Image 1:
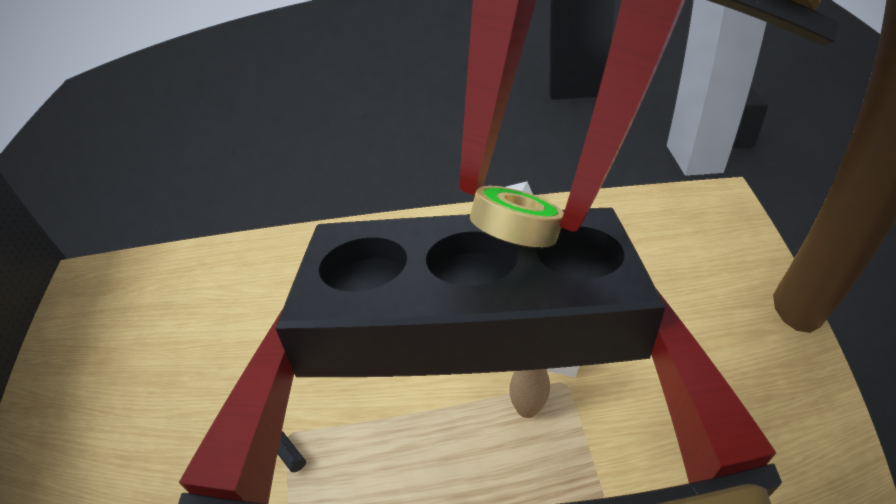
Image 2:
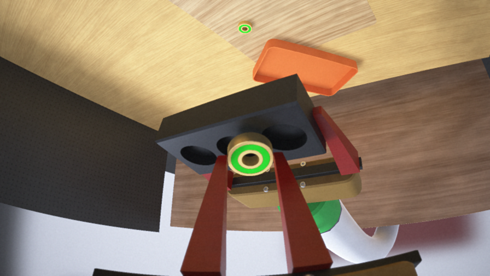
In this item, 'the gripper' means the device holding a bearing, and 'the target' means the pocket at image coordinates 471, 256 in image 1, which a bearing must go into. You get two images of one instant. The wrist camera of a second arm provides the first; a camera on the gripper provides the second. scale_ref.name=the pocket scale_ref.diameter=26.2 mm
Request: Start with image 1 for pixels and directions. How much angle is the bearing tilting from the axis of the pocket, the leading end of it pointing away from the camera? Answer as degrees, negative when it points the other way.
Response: -13
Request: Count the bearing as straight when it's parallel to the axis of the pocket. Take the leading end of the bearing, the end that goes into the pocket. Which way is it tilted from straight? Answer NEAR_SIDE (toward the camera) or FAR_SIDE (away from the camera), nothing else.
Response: NEAR_SIDE
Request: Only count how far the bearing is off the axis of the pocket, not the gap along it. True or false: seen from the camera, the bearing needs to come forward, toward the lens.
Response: True
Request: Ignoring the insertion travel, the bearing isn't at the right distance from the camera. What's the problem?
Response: It's too far from the camera.
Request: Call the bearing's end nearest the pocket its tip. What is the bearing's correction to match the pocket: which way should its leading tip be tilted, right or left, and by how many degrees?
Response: Right, 16 degrees
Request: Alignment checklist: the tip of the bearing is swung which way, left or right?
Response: left
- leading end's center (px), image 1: (513, 227)
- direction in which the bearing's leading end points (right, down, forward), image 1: [-0.23, 0.90, 0.38]
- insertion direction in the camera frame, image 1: [0.07, 0.82, 0.57]
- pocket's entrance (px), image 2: (237, 148)
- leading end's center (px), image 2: (249, 150)
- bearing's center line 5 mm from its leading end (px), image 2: (250, 156)
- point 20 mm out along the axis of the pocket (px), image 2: (232, 177)
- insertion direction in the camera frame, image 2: [0.13, -0.82, 0.55]
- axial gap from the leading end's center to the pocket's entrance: 6.4 mm
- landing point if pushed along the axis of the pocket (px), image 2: (251, 141)
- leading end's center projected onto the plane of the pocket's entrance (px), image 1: (513, 246)
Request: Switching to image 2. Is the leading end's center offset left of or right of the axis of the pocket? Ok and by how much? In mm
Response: right, 7.7 mm
